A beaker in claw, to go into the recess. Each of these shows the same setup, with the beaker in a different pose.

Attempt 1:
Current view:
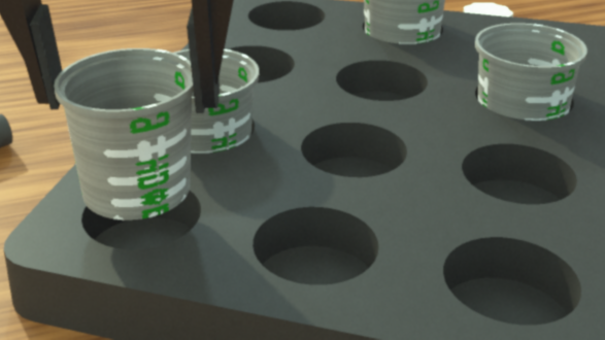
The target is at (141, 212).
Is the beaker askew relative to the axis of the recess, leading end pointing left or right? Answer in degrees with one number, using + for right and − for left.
0
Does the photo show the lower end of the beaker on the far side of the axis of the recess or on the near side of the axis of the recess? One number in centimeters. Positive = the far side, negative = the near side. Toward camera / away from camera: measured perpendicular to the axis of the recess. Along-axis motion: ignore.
-0.2

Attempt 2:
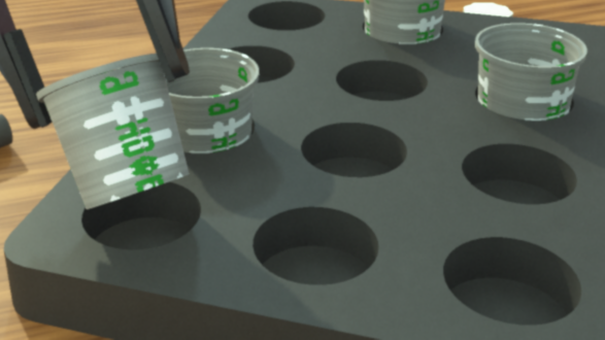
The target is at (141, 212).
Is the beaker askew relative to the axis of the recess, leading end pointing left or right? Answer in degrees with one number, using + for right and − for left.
13
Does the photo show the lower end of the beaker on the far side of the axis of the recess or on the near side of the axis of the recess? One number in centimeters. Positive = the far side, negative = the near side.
-0.2

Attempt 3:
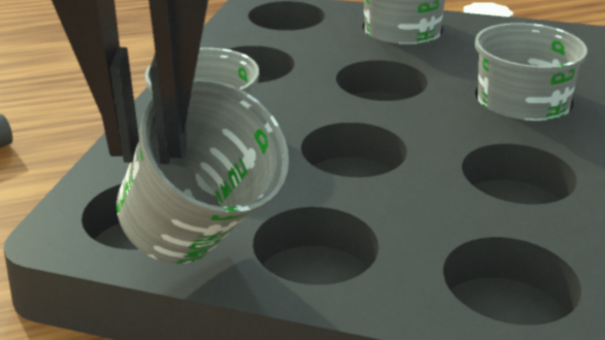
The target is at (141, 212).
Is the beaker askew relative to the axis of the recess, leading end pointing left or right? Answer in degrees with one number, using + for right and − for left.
-20
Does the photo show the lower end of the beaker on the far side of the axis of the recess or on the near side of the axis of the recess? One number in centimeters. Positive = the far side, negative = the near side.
-1.7

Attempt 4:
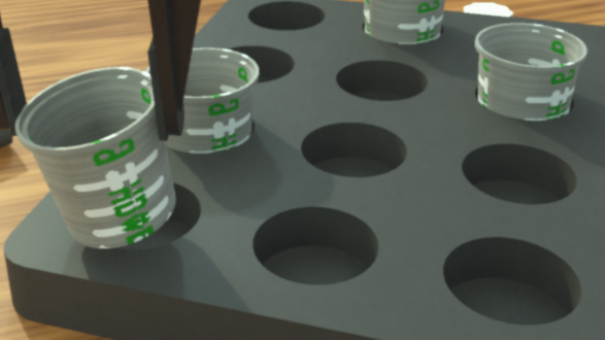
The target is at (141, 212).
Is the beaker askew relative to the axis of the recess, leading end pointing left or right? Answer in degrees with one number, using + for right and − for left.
10
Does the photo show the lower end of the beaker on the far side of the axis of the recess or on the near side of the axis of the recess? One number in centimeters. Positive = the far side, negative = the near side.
-0.9

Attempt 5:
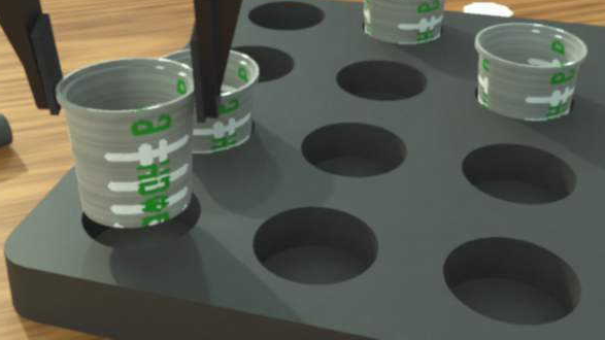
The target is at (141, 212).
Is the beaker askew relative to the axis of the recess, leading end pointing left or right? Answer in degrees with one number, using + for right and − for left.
-1
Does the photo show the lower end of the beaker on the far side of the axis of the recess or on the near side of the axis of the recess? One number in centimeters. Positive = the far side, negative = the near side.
-0.6

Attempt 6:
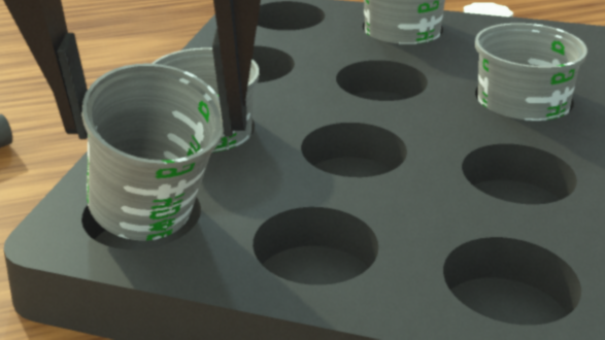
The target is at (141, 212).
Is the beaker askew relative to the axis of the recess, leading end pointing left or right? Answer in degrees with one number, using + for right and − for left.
-9
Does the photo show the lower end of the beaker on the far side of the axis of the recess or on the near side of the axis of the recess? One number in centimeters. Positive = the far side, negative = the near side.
0.0

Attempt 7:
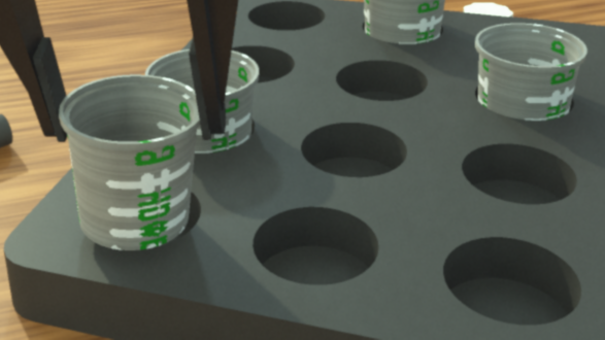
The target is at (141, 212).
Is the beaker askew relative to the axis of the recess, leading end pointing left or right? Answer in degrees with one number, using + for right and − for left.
-3
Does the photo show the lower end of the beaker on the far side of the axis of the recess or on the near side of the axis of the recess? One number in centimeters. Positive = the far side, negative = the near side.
-0.7

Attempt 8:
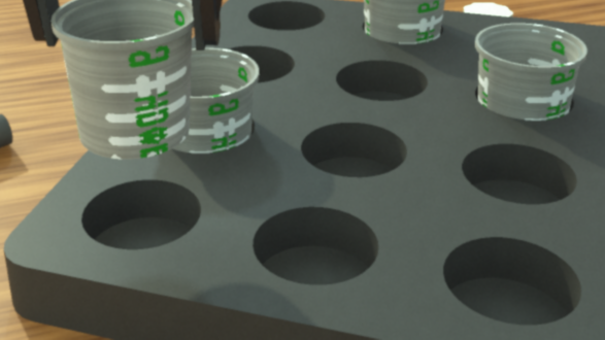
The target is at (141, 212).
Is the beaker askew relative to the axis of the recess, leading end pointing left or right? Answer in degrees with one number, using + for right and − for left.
0
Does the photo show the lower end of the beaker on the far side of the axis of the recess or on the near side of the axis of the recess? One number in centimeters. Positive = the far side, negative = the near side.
0.0
